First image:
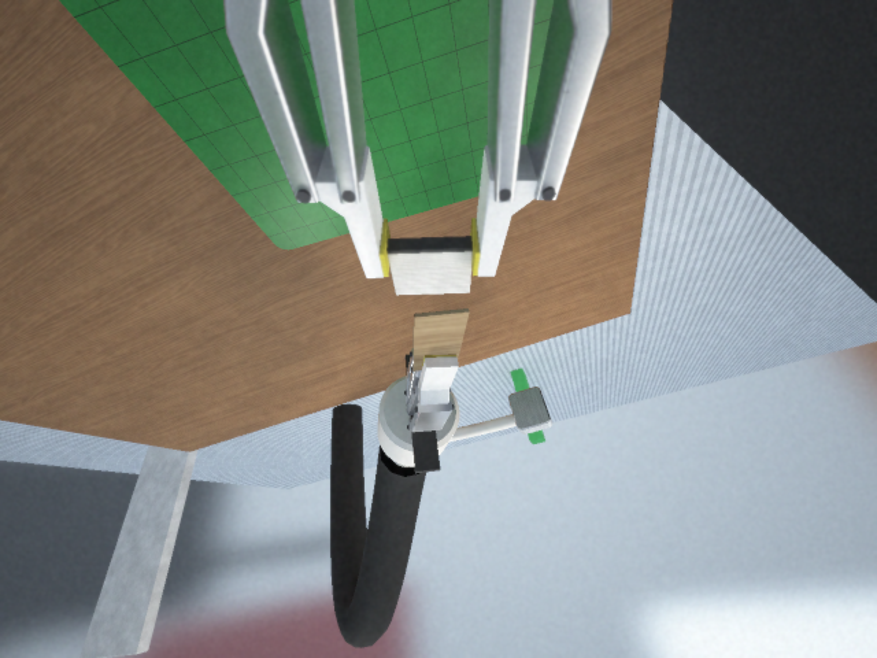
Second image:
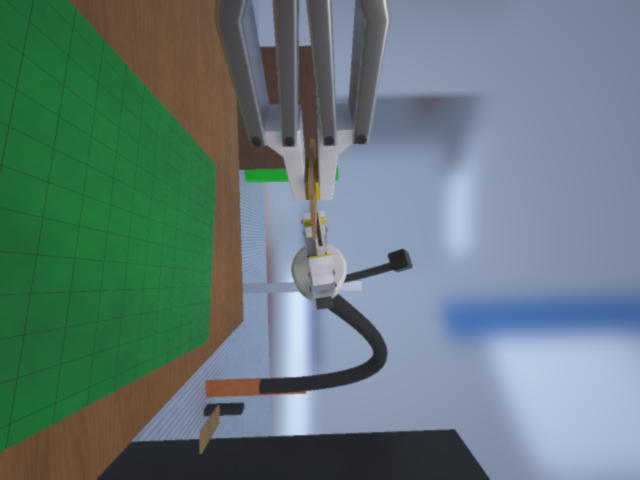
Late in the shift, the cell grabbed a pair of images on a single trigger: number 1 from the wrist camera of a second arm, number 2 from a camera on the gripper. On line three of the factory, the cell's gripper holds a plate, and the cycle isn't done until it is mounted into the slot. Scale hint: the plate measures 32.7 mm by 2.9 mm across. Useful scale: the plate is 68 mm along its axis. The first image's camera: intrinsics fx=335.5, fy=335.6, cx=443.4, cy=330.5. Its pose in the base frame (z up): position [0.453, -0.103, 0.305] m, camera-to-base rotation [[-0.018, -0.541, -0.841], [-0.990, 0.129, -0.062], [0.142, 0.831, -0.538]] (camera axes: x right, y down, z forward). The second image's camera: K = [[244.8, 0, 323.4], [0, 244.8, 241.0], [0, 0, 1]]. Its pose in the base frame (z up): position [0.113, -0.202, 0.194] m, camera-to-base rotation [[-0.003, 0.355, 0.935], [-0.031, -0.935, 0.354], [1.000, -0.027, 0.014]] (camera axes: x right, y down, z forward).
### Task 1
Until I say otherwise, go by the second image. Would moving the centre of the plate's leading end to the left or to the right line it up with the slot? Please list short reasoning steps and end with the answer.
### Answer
Tip at (314, 221), slot at (318, 229)
Gap along the axis ≈ 25.6 mm
Pushed straight in, it lands at (315, 233)
Its miss has a component of 2.7 px to the left
Scale that way ≈ 1.09 px/mm
Offset = 2.7 / 1.09 = 2.5 mm
Answer: Right

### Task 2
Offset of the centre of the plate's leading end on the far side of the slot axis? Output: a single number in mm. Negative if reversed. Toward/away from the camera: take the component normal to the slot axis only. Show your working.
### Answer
The second image: tip at (314, 221), slot at (318, 229)
The first image: tip at (441, 312), slot at (432, 288)
Let g be the gap along the axis, d the offset away from the second image's camera, and s the offset to the right in the second image
s ≈ -2.5 mm
In the second image it looks 6.3 mm out along the axis: 0.4 g + 0.92 d + 0.01 s = 6.3
In the first image it looks 14.5 mm out along the axis: 0.65 g + 0.04 d + 0.76 s = 14.5
Solving: g = 25.5 mm, d = -4.2 mm
Answer: -4.2

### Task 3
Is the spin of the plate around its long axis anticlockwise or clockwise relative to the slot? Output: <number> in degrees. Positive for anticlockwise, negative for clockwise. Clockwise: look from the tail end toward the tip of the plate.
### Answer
-9

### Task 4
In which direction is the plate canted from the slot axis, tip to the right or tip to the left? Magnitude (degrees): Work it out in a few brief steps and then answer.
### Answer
Tip at (314, 221)
50 mm back along its center line: (312, 180)
If it were straight, that would be at (312, 186)
The difference has a component of 0.0 px to the right
At about 1.6 px/mm, that's 0.0 / 1.6 = 0.0 mm
Its tail end leans asin(0.0 / 50) = 0° that way
Answer: 0 degrees

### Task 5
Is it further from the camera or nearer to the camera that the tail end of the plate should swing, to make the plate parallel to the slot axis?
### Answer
Nearer

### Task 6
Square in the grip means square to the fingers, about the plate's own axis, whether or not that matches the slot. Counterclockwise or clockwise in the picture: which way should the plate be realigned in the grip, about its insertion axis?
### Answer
counterclockwise

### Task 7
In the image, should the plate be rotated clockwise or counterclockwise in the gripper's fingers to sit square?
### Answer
counterclockwise
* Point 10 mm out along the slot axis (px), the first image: (433, 300)
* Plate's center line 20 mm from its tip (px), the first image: (439, 331)
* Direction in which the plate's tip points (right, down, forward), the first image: [0.08, -0.55, -0.83]
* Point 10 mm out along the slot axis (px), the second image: (318, 224)
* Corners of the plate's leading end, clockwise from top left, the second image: (313, 204), (317, 204), (316, 239), (312, 239)
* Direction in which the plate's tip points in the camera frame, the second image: [0.00, 0.45, 0.89]
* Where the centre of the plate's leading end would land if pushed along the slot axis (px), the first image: (440, 283)

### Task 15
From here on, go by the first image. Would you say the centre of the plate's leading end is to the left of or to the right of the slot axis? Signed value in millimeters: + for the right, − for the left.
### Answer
4.2

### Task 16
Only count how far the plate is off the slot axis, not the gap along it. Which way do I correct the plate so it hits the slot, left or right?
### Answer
left
